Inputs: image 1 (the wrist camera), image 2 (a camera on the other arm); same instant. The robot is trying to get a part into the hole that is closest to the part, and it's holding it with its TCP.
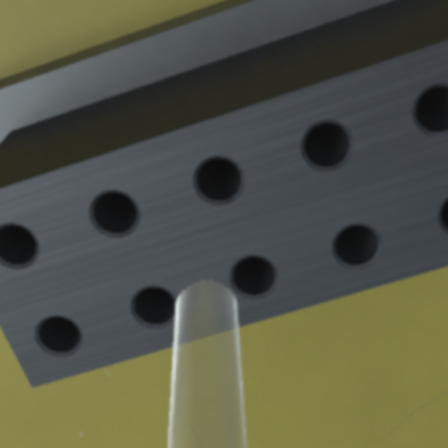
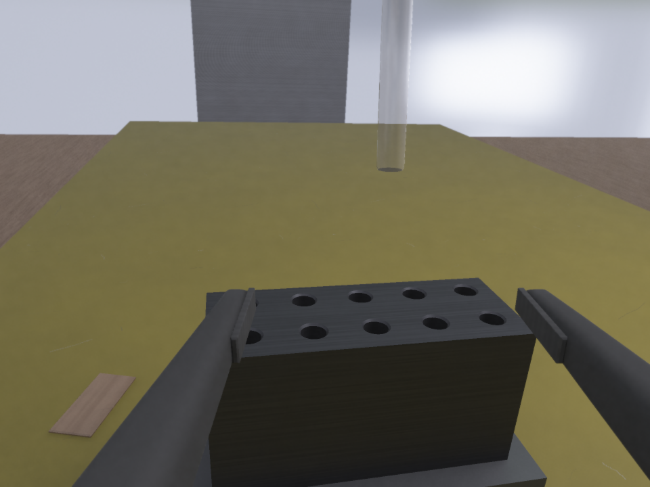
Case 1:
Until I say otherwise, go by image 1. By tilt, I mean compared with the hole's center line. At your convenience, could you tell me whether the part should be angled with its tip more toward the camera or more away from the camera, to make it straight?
Away
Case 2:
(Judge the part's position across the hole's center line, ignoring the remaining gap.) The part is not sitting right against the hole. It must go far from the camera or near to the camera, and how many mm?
Far from the camera, by 1.2 mm.
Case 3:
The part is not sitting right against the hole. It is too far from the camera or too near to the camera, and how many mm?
Too near to the camera, by 1.2 mm.
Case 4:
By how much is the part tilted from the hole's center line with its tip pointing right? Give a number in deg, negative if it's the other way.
-3
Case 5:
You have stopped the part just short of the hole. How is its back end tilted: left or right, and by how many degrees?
Right, 3°
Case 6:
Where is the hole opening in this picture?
(218, 181)
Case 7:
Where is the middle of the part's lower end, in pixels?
(206, 304)
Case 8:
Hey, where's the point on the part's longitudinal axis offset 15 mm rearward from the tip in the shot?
(206, 361)
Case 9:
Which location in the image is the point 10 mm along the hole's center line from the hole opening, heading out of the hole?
(217, 197)
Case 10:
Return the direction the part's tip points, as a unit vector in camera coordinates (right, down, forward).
[-0.04, -0.50, 0.86]
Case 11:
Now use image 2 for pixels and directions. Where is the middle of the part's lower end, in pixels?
(390, 169)
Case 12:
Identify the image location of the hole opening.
(376, 326)
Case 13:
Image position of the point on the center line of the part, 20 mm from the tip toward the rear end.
(392, 105)
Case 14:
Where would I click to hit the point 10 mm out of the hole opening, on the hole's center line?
(378, 302)
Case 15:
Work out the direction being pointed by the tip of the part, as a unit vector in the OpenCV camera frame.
[0.00, 0.94, 0.33]
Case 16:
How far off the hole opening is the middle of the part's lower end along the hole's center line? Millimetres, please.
60.0 mm
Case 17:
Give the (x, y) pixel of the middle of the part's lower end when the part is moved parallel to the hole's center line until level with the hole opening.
(375, 327)
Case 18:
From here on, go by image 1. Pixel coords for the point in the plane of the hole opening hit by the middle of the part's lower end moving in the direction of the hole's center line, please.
(219, 175)
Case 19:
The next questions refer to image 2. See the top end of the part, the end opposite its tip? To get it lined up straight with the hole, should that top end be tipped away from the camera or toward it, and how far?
Toward the camera, 3 degrees.
